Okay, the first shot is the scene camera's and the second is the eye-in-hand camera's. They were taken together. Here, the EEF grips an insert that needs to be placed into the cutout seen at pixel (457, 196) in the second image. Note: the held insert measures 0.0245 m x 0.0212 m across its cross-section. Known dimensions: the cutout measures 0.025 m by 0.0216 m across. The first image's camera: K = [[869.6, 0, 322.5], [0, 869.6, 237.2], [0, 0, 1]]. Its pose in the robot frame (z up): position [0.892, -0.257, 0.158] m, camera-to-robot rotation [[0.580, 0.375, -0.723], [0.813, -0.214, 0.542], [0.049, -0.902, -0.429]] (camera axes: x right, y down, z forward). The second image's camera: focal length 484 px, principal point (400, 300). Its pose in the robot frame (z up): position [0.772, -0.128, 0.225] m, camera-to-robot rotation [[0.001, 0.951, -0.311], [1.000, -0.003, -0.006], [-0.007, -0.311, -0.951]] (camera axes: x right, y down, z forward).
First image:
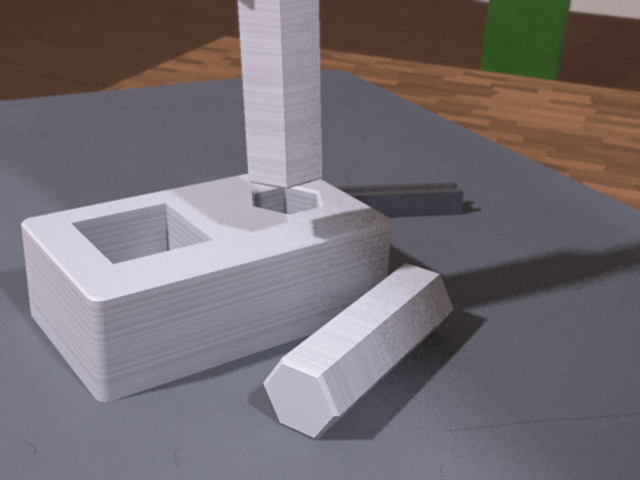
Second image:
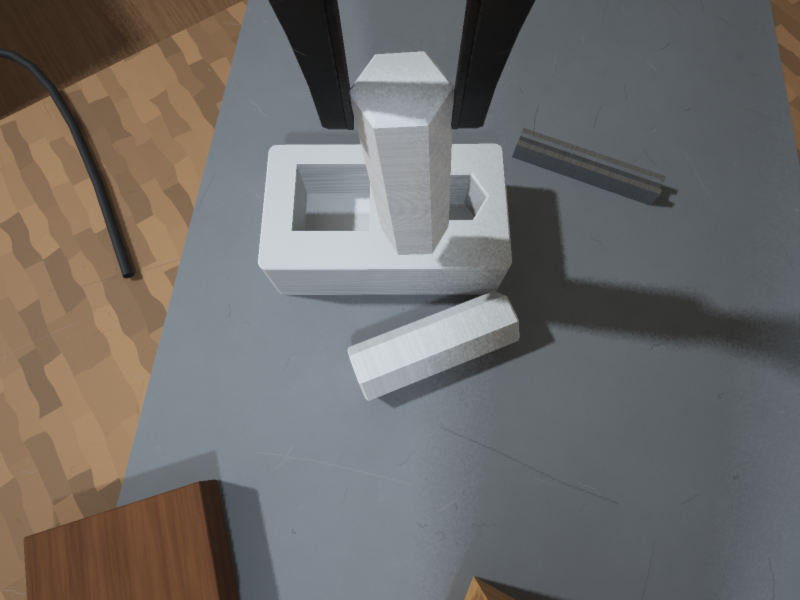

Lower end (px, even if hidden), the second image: (415, 229)
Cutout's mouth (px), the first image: (286, 198)
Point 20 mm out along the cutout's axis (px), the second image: (462, 169)
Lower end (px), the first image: (284, 174)
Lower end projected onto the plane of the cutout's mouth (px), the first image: (282, 239)
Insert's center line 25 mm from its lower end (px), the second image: (411, 192)
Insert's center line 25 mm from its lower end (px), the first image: (281, 92)
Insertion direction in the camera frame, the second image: [0.01, 0.31, 0.95]
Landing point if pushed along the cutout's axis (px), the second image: (413, 252)
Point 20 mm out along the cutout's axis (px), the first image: (288, 142)
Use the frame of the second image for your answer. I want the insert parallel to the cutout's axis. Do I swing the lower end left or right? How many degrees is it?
4° left
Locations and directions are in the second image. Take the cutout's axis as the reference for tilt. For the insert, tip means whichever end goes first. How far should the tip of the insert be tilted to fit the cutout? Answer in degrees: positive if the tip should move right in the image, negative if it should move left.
-4°
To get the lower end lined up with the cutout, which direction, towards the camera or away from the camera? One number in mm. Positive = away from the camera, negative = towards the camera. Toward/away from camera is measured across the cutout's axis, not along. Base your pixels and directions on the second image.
28.5
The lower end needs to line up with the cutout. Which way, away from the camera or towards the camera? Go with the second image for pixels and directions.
Away
